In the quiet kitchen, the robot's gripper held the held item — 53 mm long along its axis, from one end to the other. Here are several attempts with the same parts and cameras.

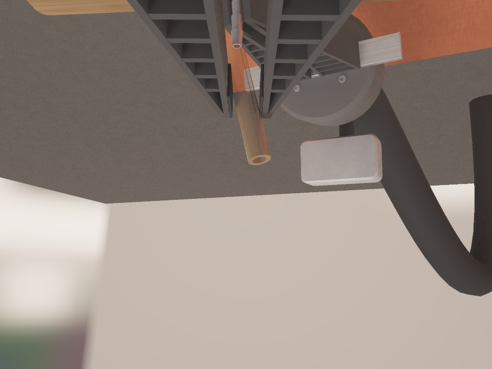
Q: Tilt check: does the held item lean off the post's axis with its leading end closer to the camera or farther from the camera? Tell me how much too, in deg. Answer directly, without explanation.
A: Farther, 9°
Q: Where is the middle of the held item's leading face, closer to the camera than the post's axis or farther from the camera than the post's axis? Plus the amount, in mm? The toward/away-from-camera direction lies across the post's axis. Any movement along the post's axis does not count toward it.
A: Closer, 1 mm
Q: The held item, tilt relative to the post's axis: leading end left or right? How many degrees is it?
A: Left, 12°
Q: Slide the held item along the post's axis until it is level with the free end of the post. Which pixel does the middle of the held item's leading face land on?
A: (234, 45)
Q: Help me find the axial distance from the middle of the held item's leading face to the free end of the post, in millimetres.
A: 3 mm

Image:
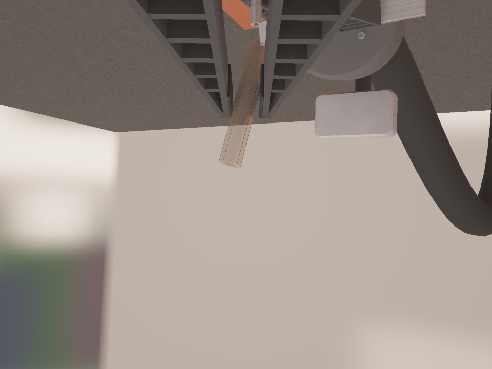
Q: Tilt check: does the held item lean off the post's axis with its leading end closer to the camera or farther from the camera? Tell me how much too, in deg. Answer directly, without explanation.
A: Farther, 9°
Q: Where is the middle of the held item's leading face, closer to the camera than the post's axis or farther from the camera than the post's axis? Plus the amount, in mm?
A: Closer, 3 mm
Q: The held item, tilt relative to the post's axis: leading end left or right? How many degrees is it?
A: Right, 13°
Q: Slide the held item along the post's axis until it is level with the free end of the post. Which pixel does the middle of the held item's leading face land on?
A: (260, 21)
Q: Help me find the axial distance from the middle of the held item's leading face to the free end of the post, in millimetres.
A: 11 mm

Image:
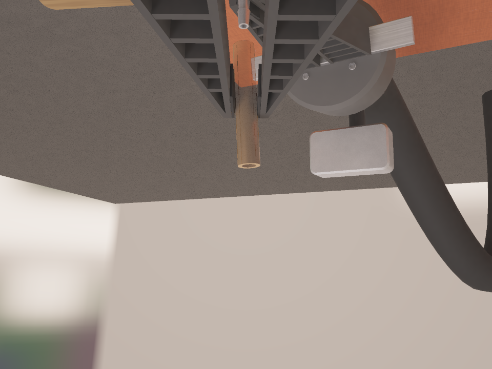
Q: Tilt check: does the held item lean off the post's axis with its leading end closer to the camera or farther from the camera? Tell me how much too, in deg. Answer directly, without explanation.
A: Closer, 1°
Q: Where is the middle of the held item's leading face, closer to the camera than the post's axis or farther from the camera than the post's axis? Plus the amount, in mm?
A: Farther, 1 mm
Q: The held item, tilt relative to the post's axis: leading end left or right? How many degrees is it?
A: Left, 3°
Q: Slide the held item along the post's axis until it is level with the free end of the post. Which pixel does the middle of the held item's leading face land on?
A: (243, 28)
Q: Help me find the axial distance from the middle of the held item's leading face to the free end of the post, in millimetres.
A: 8 mm

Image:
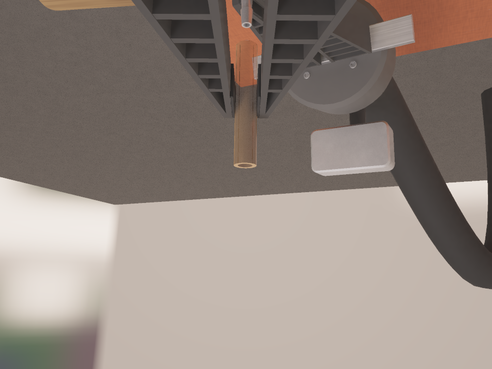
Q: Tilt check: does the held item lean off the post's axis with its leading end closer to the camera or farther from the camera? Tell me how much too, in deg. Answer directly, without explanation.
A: 0°
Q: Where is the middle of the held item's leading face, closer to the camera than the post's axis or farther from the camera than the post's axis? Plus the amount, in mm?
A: 0 mm
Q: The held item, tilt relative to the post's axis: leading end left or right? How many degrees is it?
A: 0°
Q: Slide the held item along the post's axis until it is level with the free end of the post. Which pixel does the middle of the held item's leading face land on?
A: (246, 25)
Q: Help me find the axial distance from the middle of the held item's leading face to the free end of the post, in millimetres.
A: 10 mm

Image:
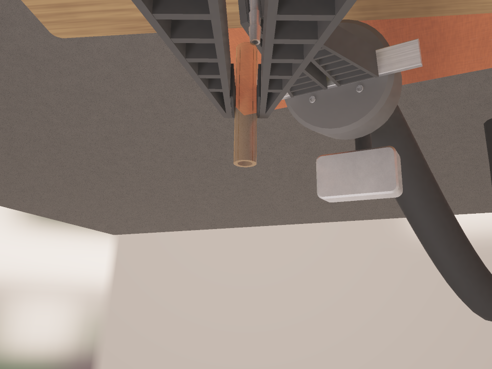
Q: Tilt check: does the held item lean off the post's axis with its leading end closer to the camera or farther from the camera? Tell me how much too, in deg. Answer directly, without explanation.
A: 0°
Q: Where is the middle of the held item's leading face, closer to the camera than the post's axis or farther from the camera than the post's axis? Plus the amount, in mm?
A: Farther, 4 mm
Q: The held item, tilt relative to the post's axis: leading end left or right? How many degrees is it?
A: 0°
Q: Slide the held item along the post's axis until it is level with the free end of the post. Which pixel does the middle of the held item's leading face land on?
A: (246, 47)
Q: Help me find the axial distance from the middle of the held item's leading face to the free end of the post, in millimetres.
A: 0 mm

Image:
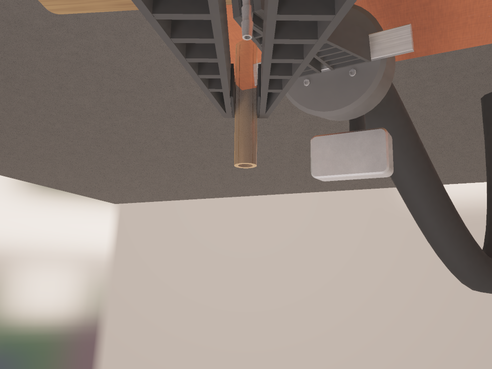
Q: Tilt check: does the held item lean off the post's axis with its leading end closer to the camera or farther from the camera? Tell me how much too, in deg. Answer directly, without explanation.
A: 0°
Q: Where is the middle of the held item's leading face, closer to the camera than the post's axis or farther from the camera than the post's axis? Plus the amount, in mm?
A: Closer, 4 mm
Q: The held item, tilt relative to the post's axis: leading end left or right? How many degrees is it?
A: 0°
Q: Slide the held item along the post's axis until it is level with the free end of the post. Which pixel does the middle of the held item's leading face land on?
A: (246, 32)
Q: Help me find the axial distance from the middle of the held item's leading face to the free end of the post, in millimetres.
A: 6 mm

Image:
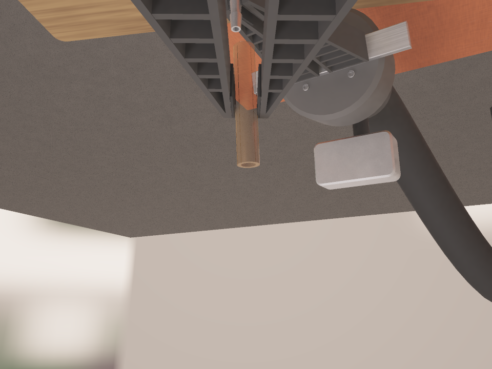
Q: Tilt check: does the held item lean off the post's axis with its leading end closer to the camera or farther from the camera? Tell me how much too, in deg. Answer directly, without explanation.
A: Closer, 3°
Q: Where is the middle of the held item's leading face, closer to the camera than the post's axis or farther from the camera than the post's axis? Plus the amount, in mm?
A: Closer, 1 mm
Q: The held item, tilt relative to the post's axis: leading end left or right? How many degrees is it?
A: Left, 1°
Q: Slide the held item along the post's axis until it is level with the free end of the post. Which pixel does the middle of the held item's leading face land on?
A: (243, 27)
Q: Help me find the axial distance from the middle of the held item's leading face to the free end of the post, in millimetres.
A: 10 mm

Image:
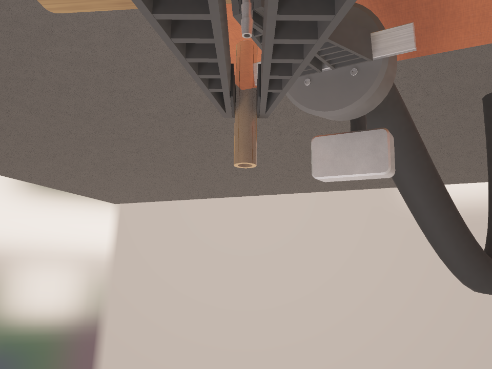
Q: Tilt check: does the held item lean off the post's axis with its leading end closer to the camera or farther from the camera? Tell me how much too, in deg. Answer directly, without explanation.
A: 0°
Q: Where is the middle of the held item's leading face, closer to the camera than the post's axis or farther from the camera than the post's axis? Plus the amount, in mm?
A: 0 mm
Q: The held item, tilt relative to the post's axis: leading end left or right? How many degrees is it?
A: 0°
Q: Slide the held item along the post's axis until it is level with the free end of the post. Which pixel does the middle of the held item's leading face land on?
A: (246, 35)
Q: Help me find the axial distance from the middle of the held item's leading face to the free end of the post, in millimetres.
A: 5 mm
